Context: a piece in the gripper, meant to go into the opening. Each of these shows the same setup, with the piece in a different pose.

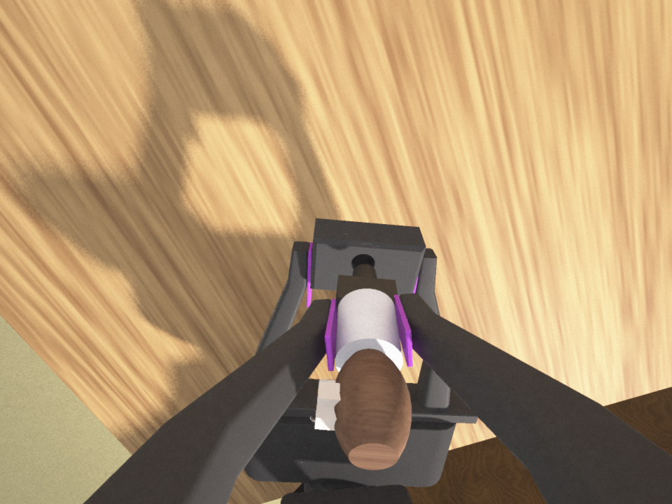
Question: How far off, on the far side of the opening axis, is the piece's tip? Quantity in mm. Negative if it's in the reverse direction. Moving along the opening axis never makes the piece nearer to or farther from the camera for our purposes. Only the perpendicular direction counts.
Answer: -2.1
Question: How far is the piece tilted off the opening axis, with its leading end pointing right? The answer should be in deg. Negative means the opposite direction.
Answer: 1
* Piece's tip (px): [364, 273]
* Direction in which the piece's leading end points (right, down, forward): [0.03, -0.53, 0.84]
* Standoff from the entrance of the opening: 8.6 mm

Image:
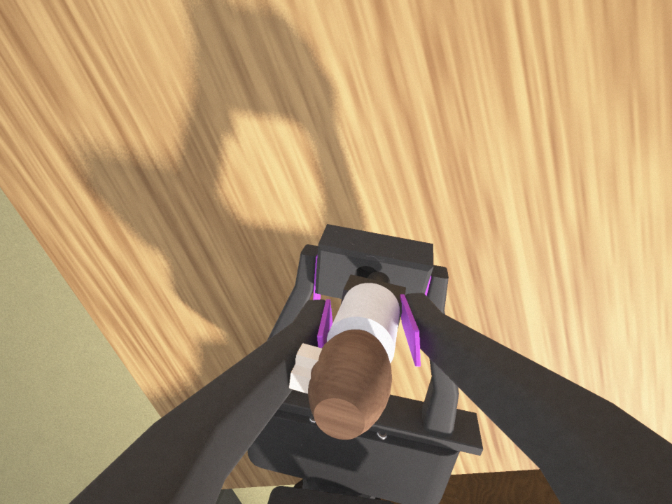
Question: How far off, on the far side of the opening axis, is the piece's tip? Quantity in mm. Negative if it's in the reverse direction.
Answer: -1.1
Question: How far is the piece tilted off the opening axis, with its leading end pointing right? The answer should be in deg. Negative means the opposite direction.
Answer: 3
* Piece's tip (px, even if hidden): [378, 282]
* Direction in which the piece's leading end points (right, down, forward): [0.23, -0.34, 0.91]
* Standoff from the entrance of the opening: 3.4 mm

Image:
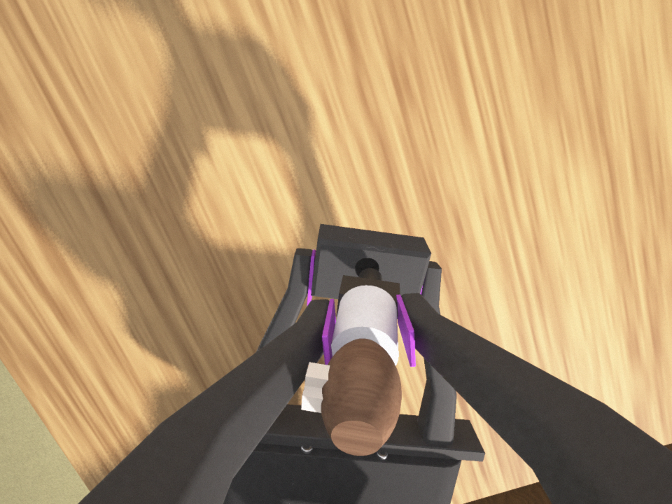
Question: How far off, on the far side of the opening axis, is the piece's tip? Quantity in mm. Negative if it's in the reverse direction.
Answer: 1.2
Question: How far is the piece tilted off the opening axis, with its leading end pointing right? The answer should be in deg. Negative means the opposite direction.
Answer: 6
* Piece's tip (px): [370, 278]
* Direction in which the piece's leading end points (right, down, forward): [0.12, -0.43, 0.89]
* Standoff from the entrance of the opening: 5.0 mm

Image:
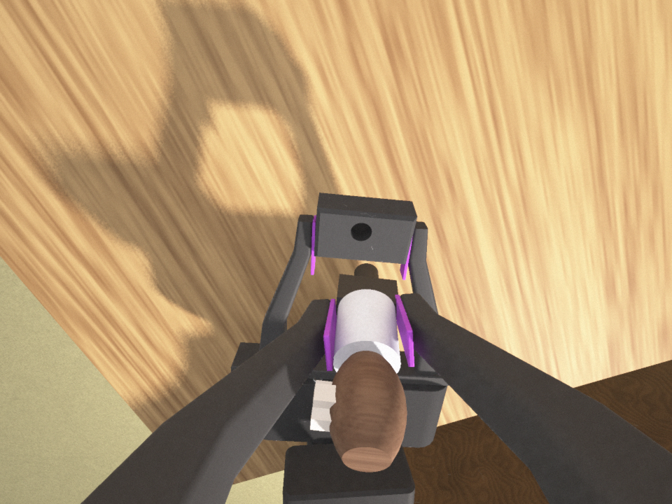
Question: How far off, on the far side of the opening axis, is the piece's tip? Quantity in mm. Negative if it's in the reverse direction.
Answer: -1.2
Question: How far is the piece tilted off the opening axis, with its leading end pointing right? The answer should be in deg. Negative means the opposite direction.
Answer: 2
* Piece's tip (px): [366, 272]
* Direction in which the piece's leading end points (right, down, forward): [0.06, -0.56, 0.83]
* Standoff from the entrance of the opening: 29.6 mm

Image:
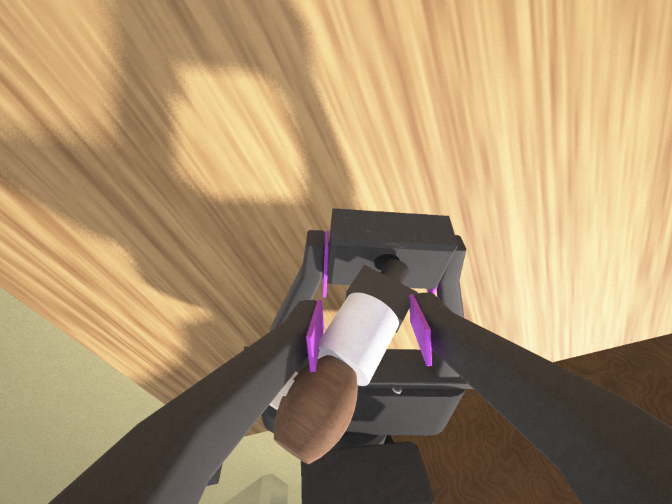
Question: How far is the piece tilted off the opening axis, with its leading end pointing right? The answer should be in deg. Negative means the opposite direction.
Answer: 30
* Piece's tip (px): [398, 267]
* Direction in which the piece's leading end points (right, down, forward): [0.50, -0.68, 0.54]
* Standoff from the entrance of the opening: 2.2 mm

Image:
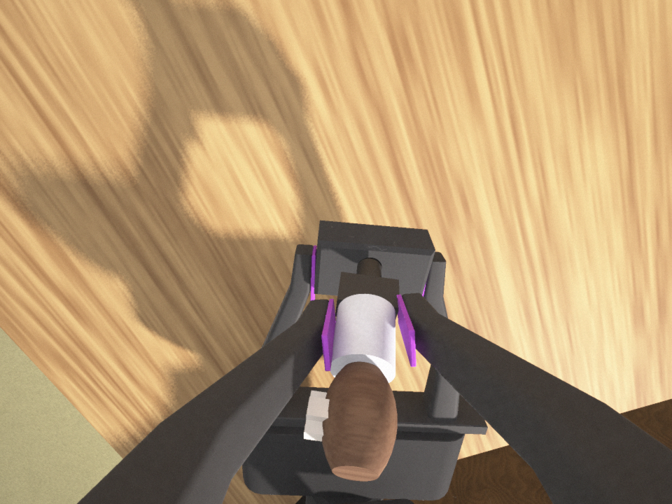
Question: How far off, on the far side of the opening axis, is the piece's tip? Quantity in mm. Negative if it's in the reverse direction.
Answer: -3.1
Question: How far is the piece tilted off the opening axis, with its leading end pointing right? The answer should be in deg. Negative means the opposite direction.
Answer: 7
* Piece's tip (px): [369, 267]
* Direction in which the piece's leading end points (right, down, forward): [0.11, -0.68, 0.73]
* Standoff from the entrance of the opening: 3.7 mm

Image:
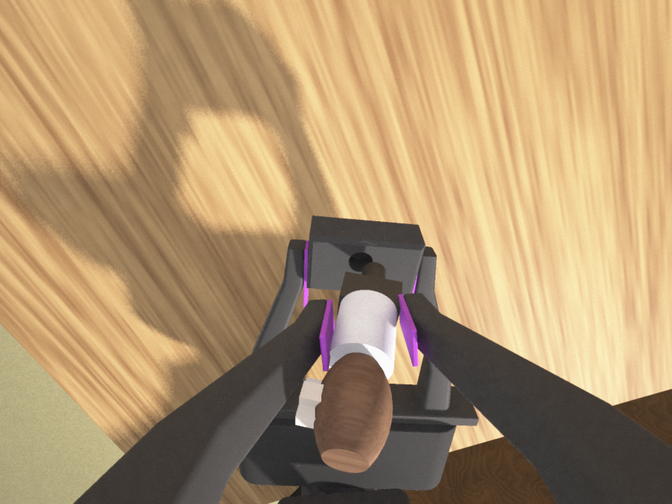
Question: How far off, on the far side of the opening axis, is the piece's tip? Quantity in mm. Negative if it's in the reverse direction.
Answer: -0.2
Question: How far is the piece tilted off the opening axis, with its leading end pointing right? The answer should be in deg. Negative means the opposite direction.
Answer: 10
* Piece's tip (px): [374, 271]
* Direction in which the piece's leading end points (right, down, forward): [0.18, -0.58, 0.79]
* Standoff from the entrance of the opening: 6.2 mm

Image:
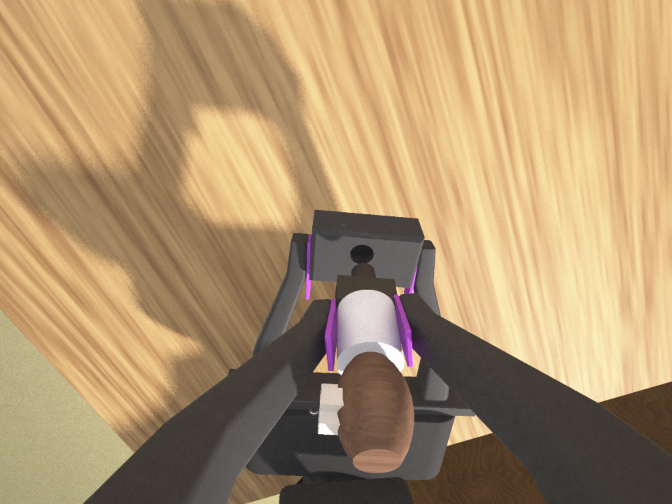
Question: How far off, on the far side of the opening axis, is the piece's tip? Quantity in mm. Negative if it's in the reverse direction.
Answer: 0.0
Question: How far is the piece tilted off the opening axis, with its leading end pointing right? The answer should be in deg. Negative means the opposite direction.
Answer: 0
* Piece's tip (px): [363, 272]
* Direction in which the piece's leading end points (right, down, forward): [0.01, -0.57, 0.82]
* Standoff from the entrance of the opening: 10.9 mm
